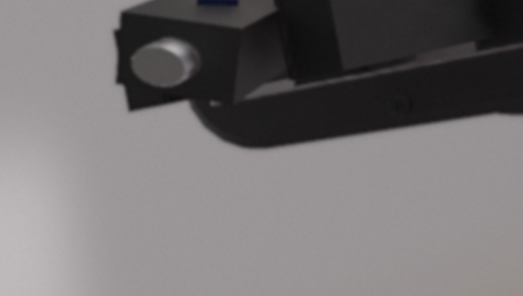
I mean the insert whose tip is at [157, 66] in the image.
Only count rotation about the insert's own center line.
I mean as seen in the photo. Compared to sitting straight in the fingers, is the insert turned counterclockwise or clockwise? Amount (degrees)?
clockwise, 21 degrees
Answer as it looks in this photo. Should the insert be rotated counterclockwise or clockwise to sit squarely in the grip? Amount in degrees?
counterclockwise, 21 degrees
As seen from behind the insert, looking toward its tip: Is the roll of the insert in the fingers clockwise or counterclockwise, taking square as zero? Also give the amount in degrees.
counterclockwise, 21 degrees
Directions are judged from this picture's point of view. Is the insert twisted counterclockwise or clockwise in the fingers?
clockwise
